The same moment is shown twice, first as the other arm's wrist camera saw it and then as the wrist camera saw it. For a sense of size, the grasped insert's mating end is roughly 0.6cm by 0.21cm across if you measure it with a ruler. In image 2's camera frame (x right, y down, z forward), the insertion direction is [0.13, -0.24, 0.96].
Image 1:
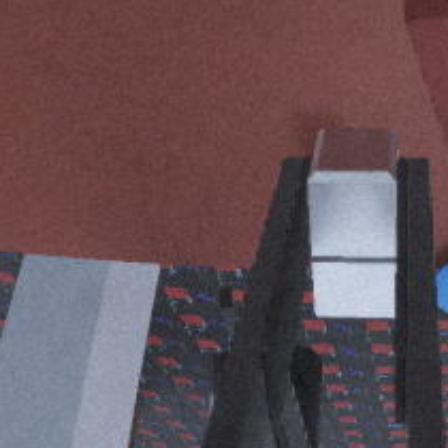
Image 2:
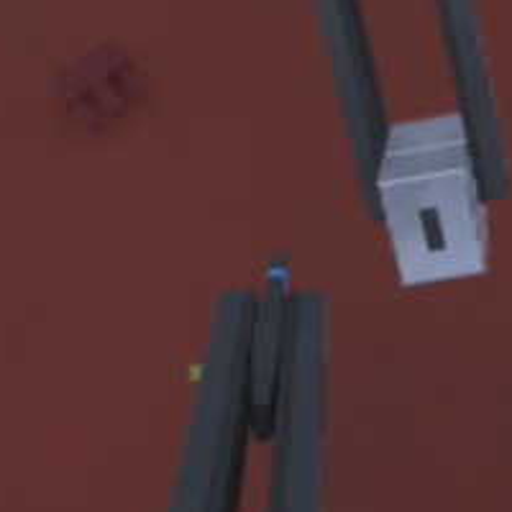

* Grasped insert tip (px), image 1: [225, 297]
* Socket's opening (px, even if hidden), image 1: [358, 287]
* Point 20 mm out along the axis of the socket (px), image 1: [362, 383]
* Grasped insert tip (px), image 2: [279, 271]
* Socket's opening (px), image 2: [432, 229]
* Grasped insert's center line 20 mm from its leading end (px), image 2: [270, 345]
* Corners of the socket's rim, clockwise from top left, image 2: [418, 209], [437, 206], [446, 249], [428, 252]
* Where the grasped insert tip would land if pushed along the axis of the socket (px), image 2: [284, 260]
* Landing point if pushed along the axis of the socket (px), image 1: [223, 279]
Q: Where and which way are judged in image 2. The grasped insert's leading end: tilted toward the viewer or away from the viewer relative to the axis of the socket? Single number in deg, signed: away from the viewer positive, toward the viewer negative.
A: 4
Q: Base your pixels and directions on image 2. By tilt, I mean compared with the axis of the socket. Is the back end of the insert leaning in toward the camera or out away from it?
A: toward
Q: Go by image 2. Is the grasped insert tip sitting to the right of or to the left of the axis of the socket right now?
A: Left
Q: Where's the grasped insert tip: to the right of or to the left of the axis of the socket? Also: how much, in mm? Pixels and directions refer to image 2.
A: 18.4 mm left
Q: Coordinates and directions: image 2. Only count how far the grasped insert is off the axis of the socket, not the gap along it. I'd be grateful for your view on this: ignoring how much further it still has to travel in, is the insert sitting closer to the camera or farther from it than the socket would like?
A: farther
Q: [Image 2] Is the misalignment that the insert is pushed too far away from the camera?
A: Yes
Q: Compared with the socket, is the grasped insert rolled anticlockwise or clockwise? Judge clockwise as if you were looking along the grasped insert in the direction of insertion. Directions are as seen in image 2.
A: Clockwise
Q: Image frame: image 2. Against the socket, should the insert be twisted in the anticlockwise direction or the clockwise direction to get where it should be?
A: anticlockwise
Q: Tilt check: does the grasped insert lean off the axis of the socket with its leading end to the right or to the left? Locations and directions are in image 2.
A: Left
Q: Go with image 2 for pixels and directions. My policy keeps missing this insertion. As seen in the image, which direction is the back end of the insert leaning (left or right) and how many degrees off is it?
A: Right, 7 degrees
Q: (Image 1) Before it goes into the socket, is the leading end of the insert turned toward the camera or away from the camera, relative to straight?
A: away
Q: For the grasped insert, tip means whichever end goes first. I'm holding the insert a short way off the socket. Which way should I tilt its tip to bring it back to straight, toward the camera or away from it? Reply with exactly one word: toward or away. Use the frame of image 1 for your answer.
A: toward
